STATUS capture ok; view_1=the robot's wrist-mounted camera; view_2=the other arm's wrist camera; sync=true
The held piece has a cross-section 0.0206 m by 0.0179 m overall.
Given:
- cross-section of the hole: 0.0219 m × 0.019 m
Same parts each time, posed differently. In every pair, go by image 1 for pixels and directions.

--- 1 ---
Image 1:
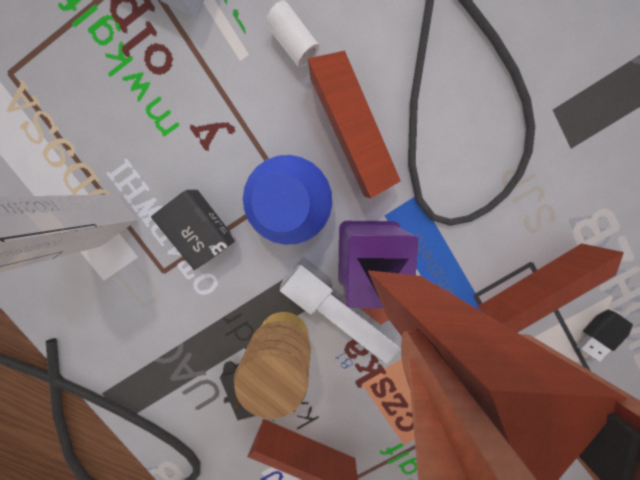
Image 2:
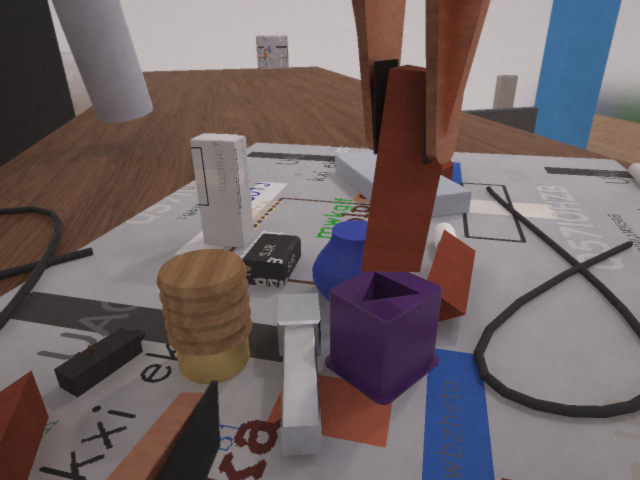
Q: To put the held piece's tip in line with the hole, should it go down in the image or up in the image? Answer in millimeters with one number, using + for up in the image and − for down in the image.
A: 2.3
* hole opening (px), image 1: (382, 272)

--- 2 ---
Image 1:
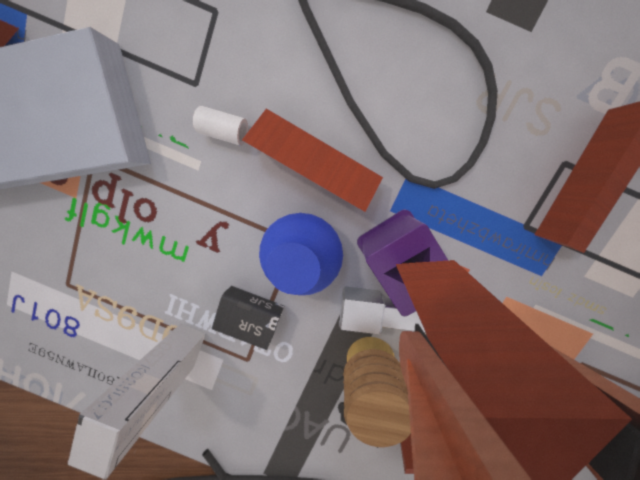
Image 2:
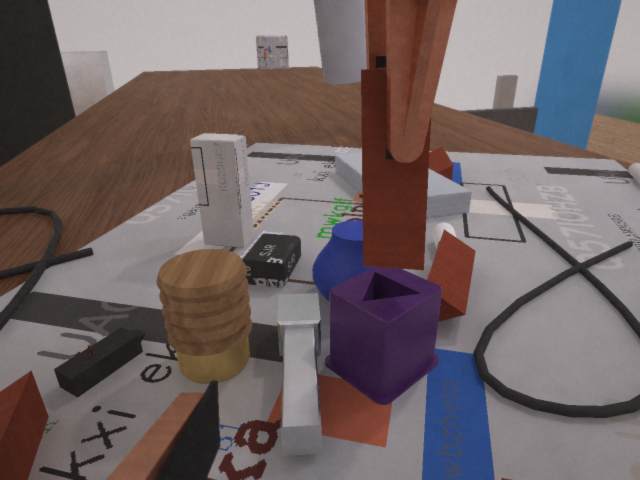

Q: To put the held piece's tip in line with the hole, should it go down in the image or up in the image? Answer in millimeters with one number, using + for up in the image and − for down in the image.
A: -2.4
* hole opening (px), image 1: (414, 272)
